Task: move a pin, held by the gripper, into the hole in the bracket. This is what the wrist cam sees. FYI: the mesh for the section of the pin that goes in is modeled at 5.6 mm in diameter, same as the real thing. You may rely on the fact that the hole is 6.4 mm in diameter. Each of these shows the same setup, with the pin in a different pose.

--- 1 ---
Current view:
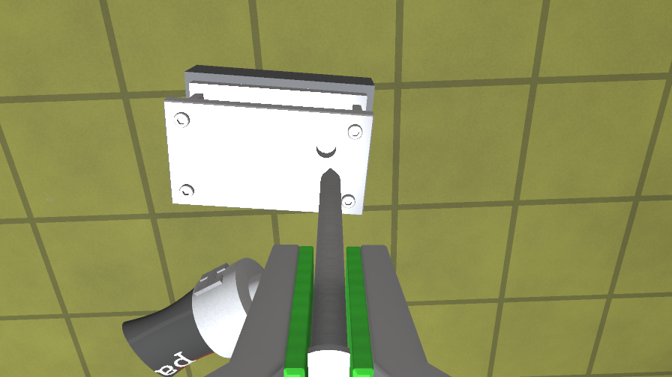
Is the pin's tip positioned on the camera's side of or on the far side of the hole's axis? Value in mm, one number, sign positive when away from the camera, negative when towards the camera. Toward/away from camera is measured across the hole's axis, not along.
3
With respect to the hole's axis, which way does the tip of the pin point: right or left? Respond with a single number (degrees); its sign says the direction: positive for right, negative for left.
0

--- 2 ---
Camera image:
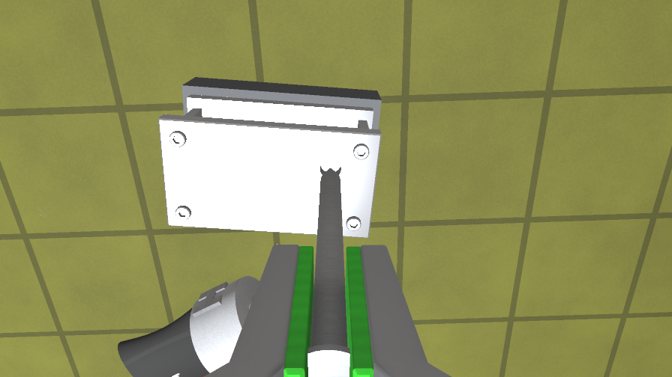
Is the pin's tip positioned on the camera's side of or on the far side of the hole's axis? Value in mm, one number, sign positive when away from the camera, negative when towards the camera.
0
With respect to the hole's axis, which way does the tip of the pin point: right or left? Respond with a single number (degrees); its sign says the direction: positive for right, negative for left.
0
